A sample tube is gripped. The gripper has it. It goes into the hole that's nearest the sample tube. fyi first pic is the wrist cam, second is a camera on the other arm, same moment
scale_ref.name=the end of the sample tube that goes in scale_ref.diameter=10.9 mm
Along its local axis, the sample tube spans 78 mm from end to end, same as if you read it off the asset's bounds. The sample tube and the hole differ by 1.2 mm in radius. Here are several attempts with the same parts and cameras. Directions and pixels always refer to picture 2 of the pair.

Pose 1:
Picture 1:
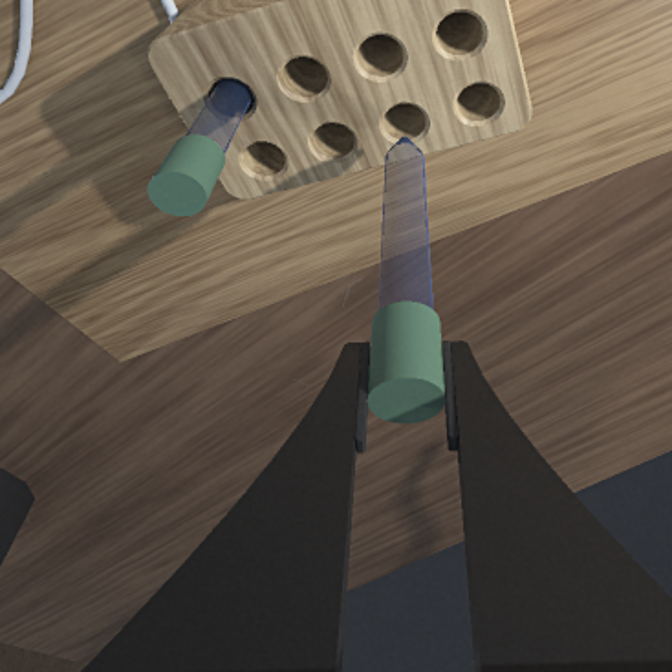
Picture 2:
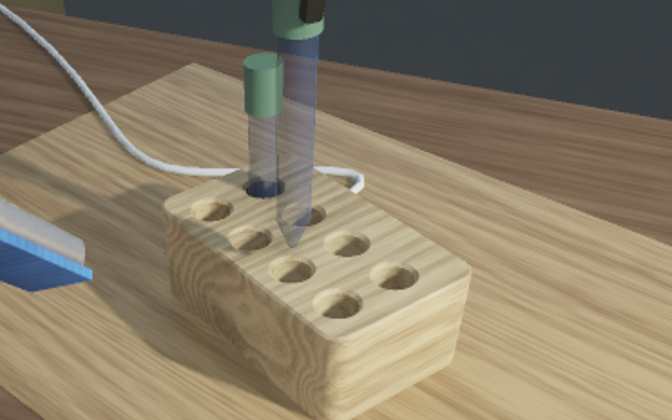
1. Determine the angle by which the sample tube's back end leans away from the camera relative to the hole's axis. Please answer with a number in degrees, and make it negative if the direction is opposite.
0.0
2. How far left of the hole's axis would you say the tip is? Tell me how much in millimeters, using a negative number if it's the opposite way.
0.0
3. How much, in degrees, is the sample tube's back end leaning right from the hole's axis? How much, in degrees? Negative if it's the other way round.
0.0

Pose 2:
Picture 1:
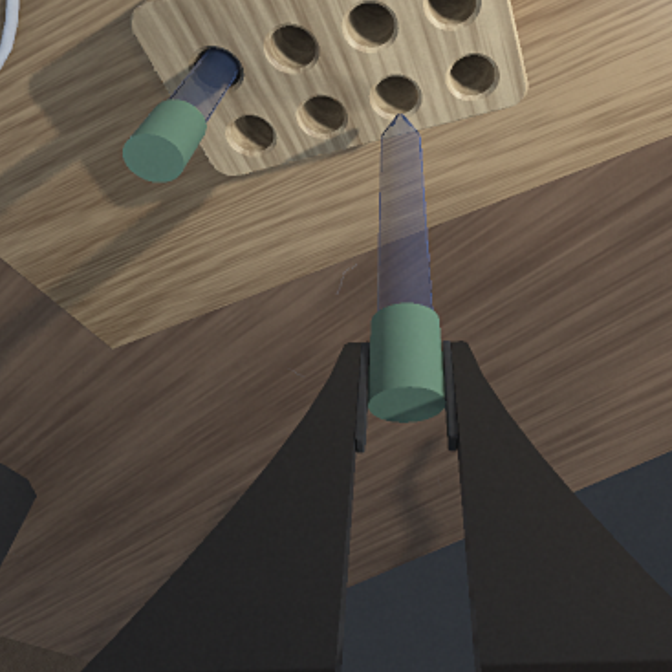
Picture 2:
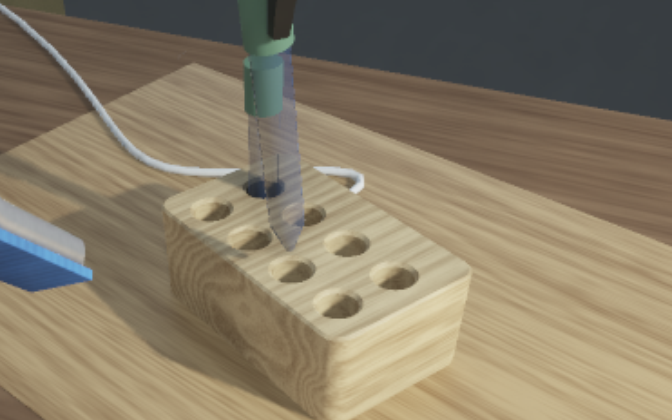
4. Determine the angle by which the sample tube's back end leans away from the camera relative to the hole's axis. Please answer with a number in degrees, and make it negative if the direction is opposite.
-4.4
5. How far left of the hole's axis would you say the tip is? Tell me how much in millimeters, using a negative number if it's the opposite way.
0.8
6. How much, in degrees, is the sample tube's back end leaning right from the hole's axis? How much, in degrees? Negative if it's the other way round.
-6.0

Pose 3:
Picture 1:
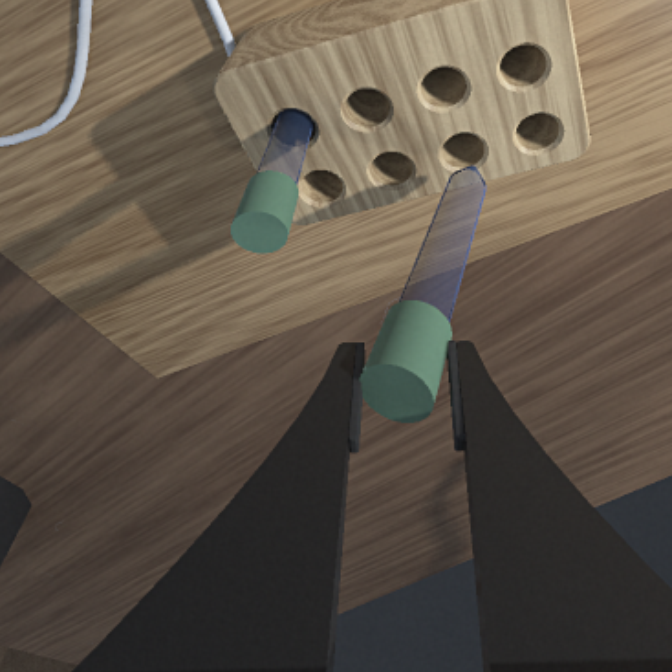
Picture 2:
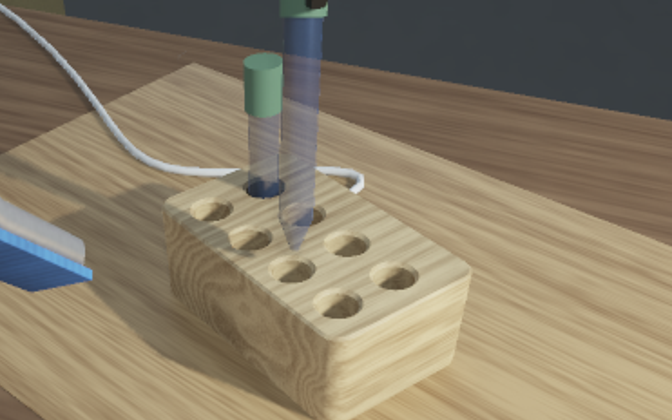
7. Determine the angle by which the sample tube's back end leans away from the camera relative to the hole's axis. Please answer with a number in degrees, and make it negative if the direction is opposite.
18.0
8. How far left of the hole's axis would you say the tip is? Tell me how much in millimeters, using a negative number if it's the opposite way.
-0.7
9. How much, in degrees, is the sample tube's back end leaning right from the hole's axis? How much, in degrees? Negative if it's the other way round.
0.7
